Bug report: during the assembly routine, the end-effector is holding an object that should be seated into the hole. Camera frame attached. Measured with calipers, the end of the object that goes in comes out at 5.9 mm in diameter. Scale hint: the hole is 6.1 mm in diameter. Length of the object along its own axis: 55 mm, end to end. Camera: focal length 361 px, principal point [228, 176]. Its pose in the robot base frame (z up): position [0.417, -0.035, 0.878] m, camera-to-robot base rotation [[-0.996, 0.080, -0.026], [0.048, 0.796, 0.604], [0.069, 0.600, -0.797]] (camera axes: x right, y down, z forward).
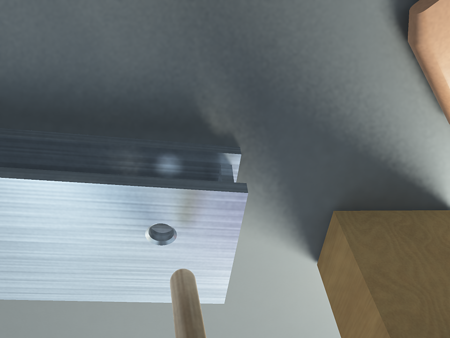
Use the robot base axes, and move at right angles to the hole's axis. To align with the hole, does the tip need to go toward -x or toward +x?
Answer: +x

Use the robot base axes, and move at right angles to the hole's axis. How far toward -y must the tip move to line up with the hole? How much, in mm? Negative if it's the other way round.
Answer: 4.7

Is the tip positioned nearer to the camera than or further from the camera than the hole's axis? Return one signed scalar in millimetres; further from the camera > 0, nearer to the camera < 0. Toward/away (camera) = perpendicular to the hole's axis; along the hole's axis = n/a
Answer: 3.7

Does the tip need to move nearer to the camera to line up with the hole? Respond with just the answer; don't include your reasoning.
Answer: yes

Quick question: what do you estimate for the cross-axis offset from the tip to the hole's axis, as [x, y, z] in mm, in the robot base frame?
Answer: [4.6, -4.7, 0.0]

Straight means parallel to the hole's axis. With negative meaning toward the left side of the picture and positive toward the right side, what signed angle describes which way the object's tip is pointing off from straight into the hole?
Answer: -8°

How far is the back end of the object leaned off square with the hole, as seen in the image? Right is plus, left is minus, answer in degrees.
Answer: 8°

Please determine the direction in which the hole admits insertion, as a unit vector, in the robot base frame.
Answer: [0.00, 0.00, -1.00]
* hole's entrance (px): [161, 234]
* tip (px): [181, 271]
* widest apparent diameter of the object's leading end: 12 px
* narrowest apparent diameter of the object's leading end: 8 px
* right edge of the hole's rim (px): [173, 235]
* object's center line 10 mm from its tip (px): [186, 309]
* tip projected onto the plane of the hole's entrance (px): [182, 246]
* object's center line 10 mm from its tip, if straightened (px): [179, 310]
